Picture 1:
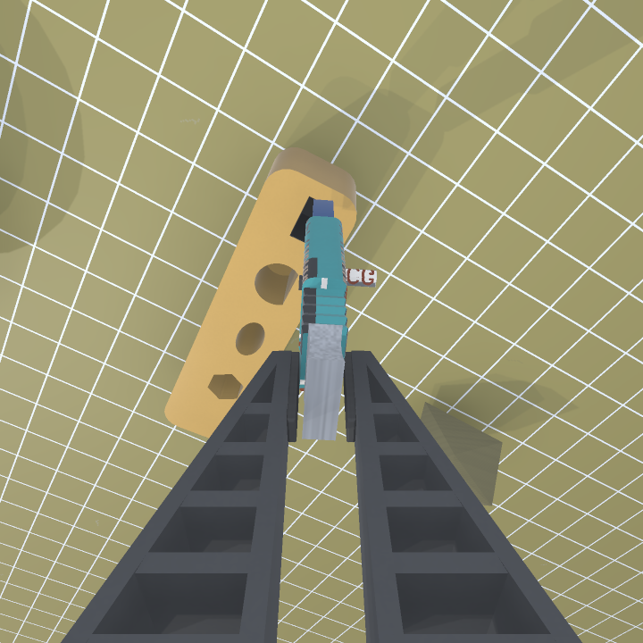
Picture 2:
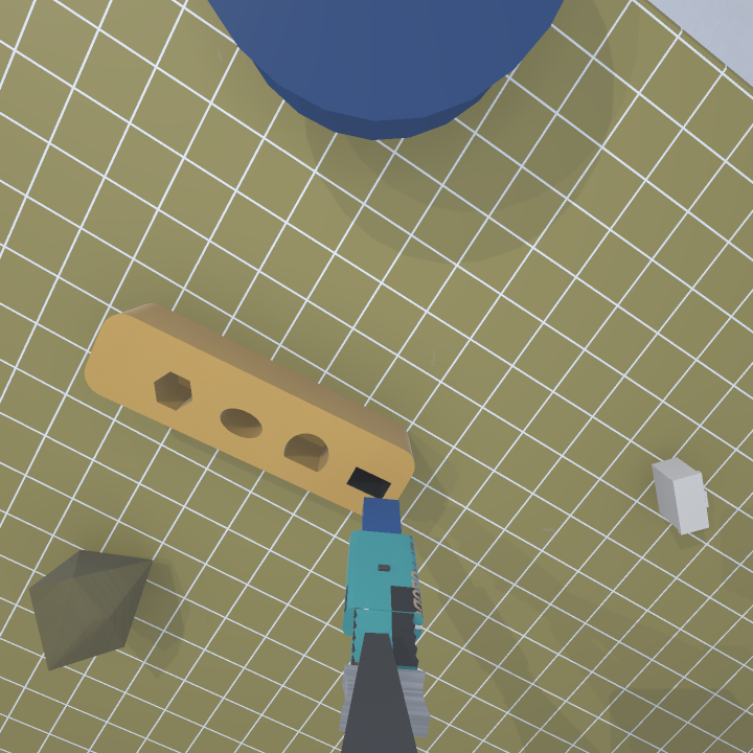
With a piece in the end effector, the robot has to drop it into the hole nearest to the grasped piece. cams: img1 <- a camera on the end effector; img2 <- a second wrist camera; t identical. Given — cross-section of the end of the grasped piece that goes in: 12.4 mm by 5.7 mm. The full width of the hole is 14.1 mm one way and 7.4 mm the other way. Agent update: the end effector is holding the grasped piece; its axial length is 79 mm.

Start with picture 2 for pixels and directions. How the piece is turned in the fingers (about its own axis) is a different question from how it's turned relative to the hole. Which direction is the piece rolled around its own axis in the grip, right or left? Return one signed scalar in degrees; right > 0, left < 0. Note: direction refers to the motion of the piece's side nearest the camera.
4
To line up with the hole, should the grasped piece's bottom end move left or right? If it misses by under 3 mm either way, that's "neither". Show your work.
Tip at (380, 505), hole at (368, 483)
Gap along the axis ≈ 8.1 mm
Pushed straight in, it lands at (379, 493)
Its miss has a component of 10.3 px right
Scale that way ≈ 2.72 px/mm
Offset = 10.3 / 2.72 = 3.8 mm
Final answer: Left
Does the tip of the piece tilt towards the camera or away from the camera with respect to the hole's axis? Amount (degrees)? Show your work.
If it were straight, the piece would be seen about 30° from end-on
It's seen about 33° from end-on
Its rear end leans 33 - 30 = 3° away from the camera, so its tip points towards the camera
Final answer: Towards, 3°
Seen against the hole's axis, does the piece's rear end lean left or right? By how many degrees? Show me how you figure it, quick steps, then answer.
Tip at (380, 505)
50 mm back along its center line: (382, 614)
If it were straight, that would be at (387, 606)
The difference has a component of 5.7 px left
At about 3.87 px/mm, that's 5.7 / 3.87 = 1.5 mm
Its rear end leans asin(1.5 / 50) = 2° that way, so its tip points right
Final answer: Left, 2°
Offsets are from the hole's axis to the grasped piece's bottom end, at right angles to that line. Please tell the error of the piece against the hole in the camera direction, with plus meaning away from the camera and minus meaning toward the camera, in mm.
+4.3 mm
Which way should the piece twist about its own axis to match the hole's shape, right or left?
Right
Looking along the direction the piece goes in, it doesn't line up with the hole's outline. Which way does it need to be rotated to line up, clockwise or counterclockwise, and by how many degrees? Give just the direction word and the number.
clockwise 22
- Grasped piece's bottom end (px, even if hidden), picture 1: (321, 219)
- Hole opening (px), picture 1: (310, 221)
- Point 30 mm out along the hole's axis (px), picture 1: (303, 264)
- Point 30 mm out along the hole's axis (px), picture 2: (370, 530)
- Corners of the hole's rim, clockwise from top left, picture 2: (356, 467), (390, 483), (381, 499), (347, 483)
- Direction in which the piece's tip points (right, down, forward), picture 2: [0.00, -0.31, 0.95]
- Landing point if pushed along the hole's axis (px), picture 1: (323, 209)
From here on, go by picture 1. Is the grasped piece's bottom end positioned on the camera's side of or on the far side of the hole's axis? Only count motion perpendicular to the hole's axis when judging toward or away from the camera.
Camera's side
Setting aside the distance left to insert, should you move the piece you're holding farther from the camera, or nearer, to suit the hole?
Farther
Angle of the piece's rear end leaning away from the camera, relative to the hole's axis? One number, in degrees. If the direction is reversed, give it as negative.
1
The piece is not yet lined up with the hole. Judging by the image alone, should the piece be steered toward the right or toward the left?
Toward the left
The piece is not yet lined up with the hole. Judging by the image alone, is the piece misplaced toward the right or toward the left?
Toward the right
